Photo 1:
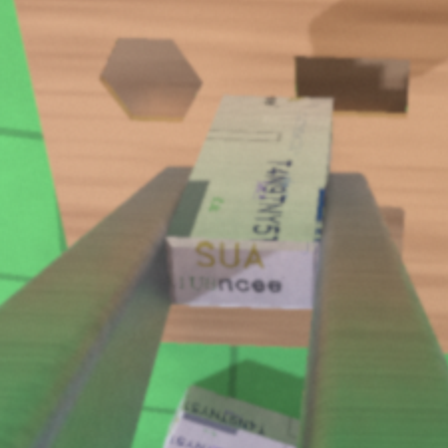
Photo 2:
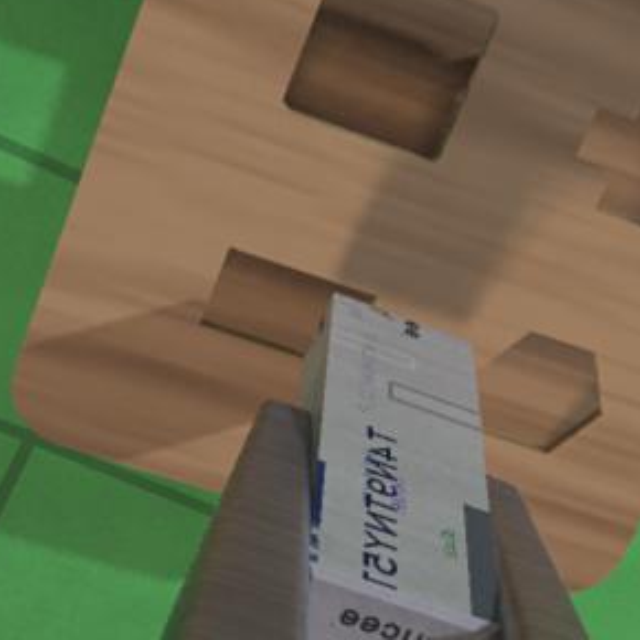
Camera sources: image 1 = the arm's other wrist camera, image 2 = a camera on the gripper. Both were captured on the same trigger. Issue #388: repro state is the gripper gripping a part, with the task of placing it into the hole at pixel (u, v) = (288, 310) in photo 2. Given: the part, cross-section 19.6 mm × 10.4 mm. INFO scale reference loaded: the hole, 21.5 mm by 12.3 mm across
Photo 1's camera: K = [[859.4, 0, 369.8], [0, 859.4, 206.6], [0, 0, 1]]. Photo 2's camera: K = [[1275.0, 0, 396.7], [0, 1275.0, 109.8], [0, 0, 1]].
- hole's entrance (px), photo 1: [351, 87]
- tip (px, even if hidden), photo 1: [279, 121]
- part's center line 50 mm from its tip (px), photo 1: [245, 268]
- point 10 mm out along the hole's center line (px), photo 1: [349, 112]
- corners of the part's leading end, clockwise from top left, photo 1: [229, 97], [328, 101], [327, 145], [230, 141]
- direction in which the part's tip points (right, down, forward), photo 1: [0.00, -0.47, 0.88]
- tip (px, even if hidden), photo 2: [388, 345]
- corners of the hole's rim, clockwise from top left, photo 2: [229, 246], [377, 296], [345, 372], [199, 324]
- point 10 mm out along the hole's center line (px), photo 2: [287, 343]
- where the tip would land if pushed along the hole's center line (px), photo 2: [384, 318]
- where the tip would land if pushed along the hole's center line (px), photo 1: [284, 101]
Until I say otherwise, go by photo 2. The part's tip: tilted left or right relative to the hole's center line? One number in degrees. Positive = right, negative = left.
4
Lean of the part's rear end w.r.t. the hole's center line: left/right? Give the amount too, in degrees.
left, 4°
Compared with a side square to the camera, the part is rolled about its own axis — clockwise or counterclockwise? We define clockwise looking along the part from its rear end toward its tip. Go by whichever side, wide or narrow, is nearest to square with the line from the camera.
clockwise
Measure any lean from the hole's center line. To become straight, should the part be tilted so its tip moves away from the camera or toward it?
It should be tilted so its tip moves away from the camera.
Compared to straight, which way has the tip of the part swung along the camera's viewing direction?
Toward the camera
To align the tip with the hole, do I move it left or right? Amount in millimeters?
left, 13 mm
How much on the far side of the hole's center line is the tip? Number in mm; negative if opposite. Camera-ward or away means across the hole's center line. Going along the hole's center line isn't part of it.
2
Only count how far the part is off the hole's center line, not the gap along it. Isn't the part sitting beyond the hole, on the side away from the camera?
Yes
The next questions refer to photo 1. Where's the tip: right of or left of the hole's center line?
left
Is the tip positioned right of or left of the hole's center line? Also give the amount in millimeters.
left, 12 mm
